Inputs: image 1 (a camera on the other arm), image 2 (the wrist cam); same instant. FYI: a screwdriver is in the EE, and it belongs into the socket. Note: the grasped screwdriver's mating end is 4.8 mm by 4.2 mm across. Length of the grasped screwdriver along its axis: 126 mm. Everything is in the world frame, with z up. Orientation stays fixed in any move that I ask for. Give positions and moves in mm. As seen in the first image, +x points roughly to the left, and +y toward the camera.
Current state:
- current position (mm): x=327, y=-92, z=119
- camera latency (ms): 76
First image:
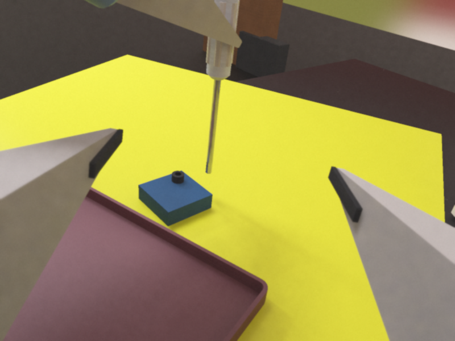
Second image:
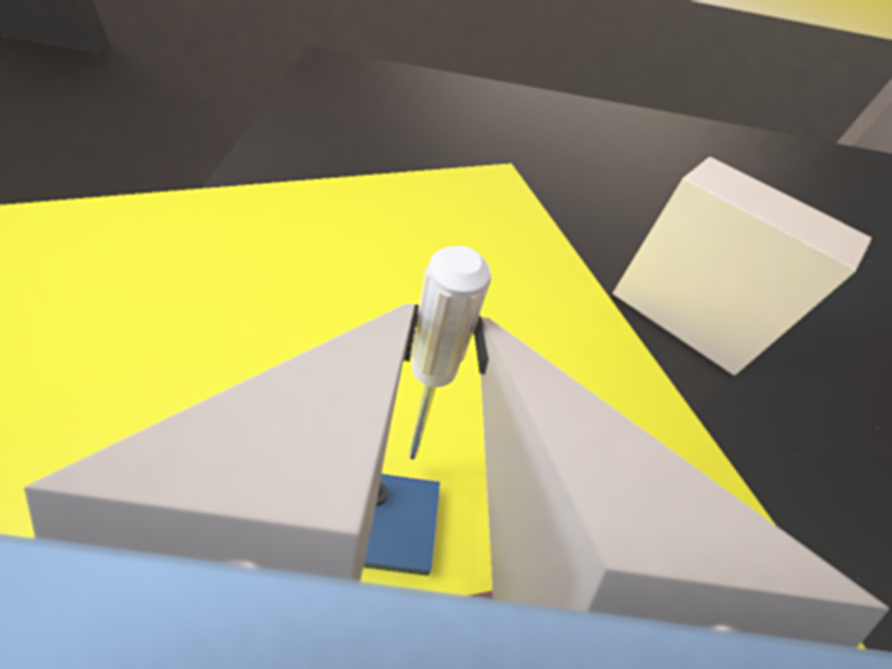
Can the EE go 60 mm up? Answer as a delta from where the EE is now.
x=0, y=0, z=60
